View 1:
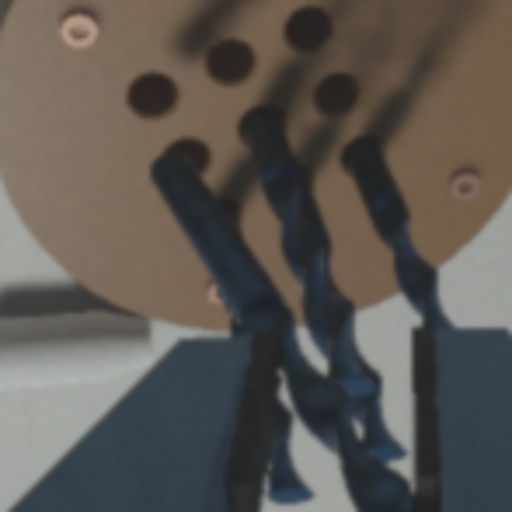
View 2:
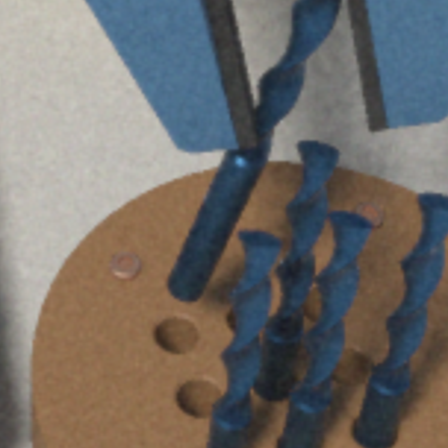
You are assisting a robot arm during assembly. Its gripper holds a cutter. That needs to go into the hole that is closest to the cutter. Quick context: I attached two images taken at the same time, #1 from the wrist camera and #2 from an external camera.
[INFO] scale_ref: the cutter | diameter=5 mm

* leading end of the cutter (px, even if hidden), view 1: [169, 167]
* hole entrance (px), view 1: [153, 95]
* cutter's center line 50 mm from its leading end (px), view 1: [351, 448]
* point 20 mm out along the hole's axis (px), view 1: [172, 184]
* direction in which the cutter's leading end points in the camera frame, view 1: [-0.47, -0.48, 0.74]
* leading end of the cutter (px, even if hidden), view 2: [184, 288]
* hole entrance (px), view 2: [177, 333]
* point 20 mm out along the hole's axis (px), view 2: [186, 248]
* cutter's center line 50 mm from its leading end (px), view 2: [302, 36]
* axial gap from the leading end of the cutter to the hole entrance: 13.6 mm
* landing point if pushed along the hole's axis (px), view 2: [177, 345]
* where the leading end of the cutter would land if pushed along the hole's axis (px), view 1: [156, 108]
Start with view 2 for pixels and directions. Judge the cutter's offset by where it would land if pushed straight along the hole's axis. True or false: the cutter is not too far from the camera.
True
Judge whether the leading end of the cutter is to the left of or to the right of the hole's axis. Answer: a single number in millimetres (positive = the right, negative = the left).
0.3
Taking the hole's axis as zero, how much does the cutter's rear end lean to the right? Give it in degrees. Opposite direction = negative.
11.3
